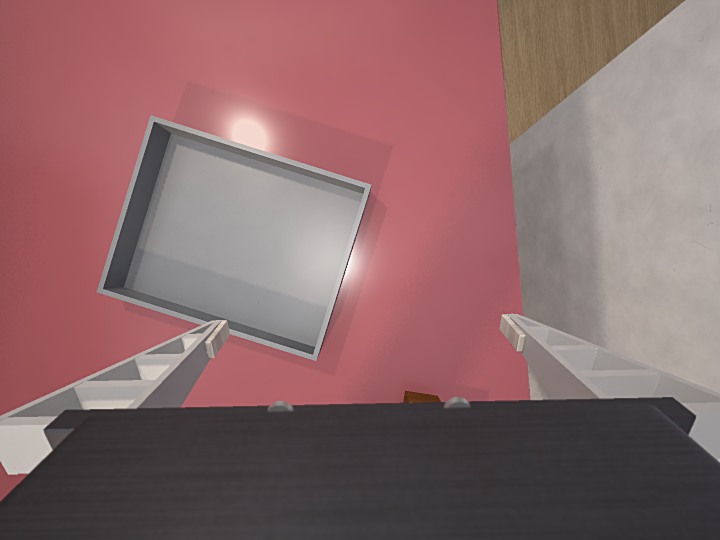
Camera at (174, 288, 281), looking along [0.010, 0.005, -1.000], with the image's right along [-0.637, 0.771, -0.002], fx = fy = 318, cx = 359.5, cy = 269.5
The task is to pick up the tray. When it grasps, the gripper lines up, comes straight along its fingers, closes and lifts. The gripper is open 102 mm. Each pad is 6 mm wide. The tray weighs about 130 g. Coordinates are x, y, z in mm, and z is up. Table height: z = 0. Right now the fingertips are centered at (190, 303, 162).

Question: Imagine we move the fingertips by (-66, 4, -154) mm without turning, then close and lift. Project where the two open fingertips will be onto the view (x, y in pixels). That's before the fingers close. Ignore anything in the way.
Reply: (355, 236) and (474, 233)

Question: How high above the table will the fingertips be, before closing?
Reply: 8 mm

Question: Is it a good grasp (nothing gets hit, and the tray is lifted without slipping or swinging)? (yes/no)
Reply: no
